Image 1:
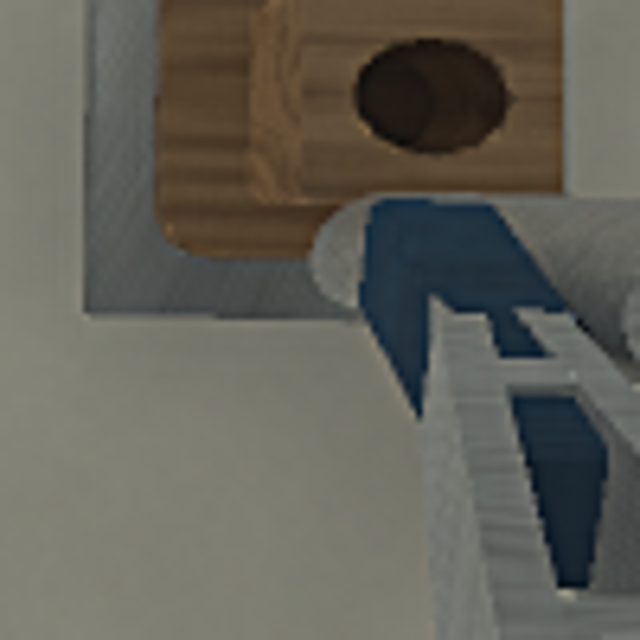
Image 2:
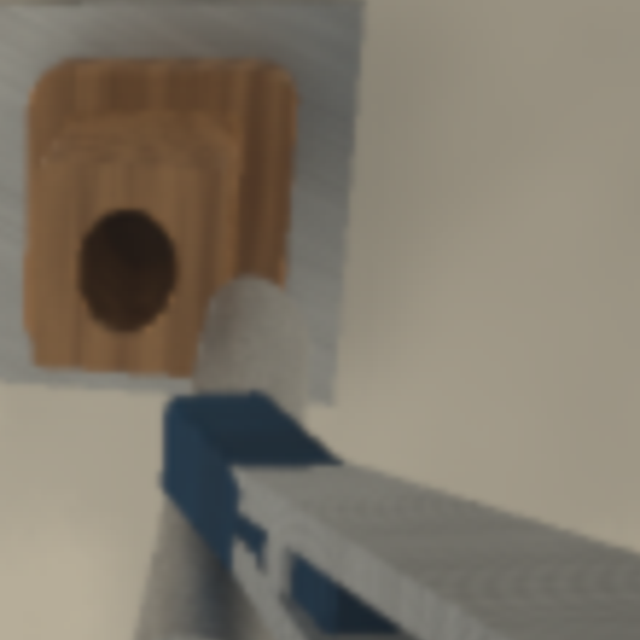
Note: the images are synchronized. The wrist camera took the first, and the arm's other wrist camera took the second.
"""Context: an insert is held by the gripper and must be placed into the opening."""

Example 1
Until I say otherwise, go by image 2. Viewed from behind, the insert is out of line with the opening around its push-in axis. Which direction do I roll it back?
Clockwise

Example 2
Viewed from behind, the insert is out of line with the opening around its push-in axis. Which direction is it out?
Counterclockwise

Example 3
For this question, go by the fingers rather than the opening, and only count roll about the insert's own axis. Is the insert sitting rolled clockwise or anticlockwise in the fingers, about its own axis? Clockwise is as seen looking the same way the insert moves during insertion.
anticlockwise

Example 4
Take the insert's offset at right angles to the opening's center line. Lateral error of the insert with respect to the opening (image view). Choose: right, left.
Right

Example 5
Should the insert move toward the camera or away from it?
toward

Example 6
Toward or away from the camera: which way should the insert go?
Toward the camera
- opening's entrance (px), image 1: [432, 96]
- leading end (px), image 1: [384, 250]
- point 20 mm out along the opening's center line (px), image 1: [490, 88]
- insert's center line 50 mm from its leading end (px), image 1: [546, 274]
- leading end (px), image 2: [257, 337]
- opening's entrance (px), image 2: [126, 271]
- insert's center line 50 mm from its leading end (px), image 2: [232, 515]
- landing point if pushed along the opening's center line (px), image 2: [258, 325]
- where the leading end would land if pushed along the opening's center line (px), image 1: [374, 249]

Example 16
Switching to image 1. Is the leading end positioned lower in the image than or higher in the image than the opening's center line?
lower

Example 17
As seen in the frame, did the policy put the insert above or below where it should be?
Below
